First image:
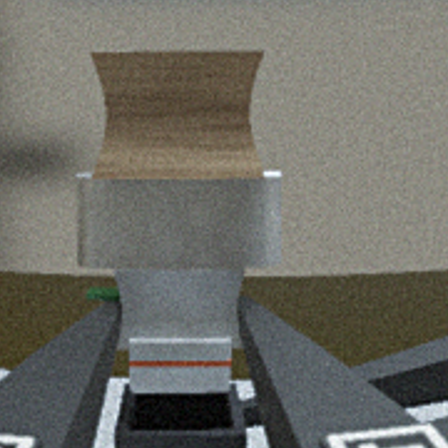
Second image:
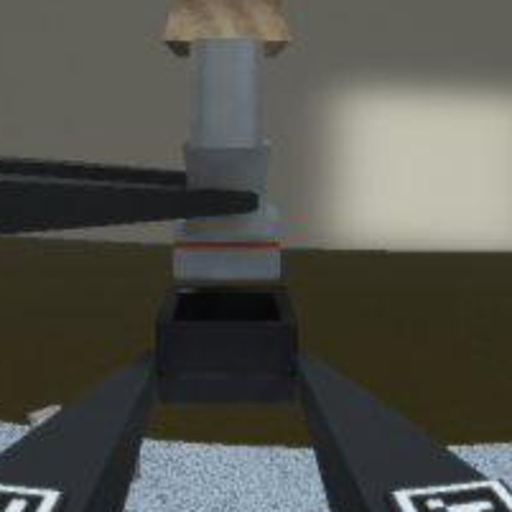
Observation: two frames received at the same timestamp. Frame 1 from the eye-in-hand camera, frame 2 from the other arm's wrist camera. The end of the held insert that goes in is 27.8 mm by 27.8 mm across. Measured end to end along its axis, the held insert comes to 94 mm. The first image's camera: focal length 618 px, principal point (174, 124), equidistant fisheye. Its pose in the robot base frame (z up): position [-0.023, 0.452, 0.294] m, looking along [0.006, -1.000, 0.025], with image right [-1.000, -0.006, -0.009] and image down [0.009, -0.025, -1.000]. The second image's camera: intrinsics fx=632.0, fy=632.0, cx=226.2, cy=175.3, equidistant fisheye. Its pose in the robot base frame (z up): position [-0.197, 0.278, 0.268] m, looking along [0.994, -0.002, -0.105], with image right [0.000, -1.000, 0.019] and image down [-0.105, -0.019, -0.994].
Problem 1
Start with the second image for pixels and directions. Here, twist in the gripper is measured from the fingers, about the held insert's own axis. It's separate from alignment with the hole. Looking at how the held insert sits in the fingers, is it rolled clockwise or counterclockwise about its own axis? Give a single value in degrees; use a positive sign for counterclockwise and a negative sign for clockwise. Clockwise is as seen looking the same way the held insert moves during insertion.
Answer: 0
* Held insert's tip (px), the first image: (180, 375)
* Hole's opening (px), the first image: (180, 407)
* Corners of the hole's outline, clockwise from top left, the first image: (136, 388), (224, 387), (231, 427), (129, 428)
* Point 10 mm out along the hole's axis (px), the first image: (180, 378)
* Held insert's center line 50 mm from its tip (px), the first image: (178, 211)
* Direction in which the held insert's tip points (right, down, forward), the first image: [0.01, 1.00, -0.01]
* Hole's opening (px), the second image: (226, 303)
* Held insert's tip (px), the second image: (226, 266)
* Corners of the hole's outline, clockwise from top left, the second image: (180, 289), (273, 289), (280, 319), (172, 319)
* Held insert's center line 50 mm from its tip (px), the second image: (226, 87)
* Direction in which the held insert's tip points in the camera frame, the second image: [0.00, 0.99, 0.10]
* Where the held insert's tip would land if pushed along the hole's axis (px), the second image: (226, 303)
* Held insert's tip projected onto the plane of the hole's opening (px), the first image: (180, 407)
